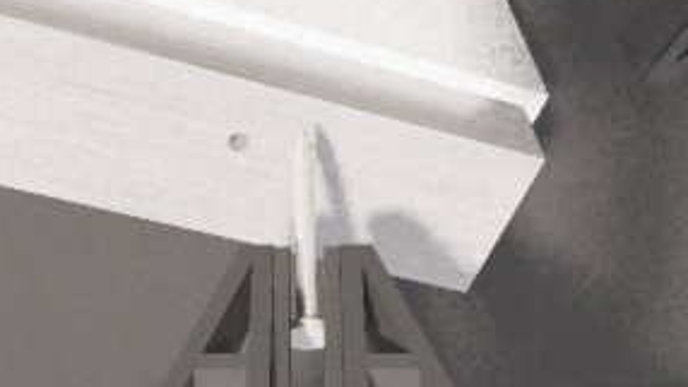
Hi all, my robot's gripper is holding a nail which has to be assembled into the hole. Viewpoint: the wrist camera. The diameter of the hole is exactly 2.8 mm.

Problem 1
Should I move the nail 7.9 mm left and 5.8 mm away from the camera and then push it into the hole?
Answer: No. Swing the nail's tail end 9° right and 17° towards the camera, pivoting on its tip. Then make that move, and guide it straight in.
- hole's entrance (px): (239, 142)
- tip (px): (304, 128)
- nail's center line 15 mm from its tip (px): (305, 241)
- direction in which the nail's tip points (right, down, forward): [-0.01, -0.75, 0.66]
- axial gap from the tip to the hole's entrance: 7.0 mm
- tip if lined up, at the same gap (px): (244, 179)
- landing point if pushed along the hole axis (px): (296, 92)
